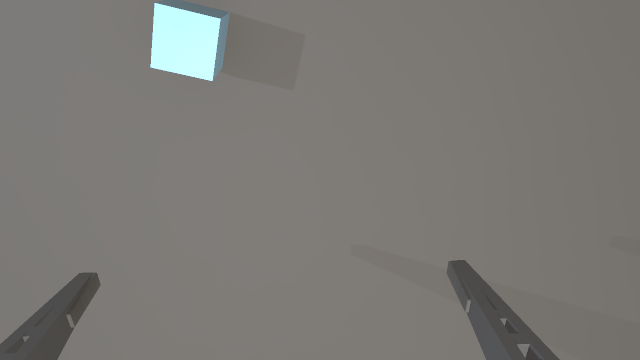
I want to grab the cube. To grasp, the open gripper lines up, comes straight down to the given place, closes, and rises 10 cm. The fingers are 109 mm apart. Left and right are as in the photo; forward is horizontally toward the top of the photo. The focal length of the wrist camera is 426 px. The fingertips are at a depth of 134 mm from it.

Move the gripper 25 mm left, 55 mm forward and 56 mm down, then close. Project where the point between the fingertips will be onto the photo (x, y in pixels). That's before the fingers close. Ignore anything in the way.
[207, 58]

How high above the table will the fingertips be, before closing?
11 mm

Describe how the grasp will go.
It's held firmly, and lifts cleanly.
